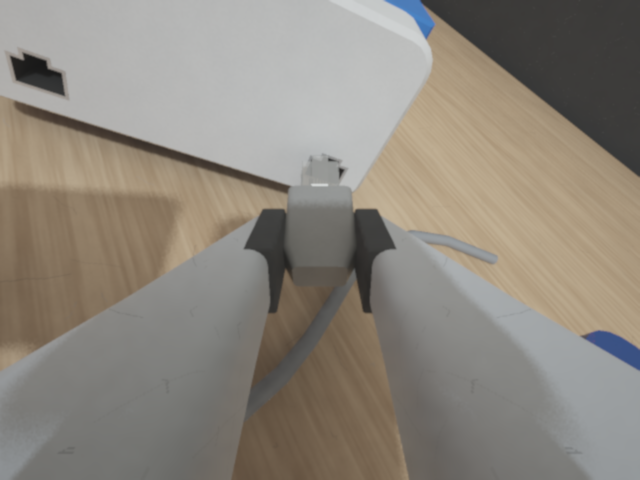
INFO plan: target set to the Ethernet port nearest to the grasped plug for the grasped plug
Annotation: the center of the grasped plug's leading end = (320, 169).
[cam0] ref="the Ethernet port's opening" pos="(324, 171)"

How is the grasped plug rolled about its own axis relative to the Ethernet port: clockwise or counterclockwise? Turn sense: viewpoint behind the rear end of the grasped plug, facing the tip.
counterclockwise

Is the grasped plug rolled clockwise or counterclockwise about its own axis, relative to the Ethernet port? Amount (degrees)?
counterclockwise, 22.2°

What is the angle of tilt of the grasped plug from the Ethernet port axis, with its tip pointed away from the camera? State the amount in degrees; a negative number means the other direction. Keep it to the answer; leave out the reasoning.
0.5

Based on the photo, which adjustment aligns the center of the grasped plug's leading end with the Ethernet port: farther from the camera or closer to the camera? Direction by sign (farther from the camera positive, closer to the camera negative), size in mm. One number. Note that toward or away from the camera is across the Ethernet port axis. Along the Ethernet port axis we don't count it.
4

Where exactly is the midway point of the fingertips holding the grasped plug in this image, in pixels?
(319, 234)

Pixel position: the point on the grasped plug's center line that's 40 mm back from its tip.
(319, 265)

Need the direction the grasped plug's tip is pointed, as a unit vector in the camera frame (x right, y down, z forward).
[0.00, -0.74, 0.67]

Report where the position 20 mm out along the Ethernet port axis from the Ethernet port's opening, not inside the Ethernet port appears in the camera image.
(325, 211)

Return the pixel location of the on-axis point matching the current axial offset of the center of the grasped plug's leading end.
(324, 180)

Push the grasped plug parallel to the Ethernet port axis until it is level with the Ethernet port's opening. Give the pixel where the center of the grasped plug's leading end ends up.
(320, 161)
